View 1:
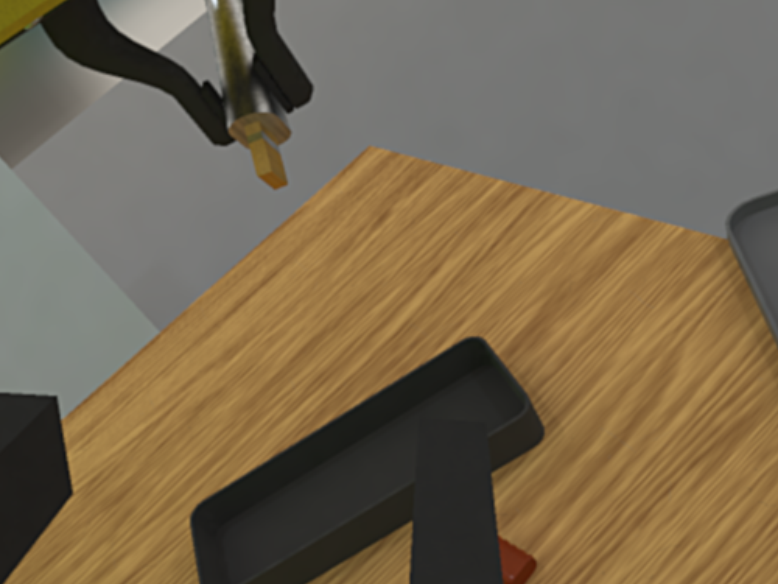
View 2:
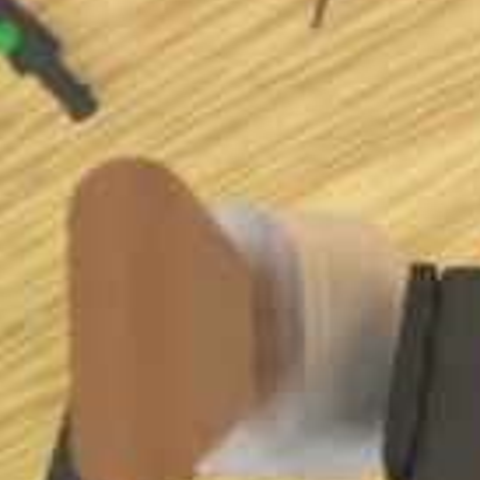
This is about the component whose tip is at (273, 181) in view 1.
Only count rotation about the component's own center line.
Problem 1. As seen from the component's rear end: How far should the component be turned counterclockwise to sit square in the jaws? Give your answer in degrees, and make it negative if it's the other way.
-7
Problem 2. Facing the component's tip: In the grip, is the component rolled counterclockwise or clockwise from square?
Clockwise
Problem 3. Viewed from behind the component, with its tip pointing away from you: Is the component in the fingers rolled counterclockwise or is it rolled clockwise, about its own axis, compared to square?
Counterclockwise
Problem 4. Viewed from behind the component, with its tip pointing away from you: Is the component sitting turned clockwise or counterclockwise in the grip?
Counterclockwise
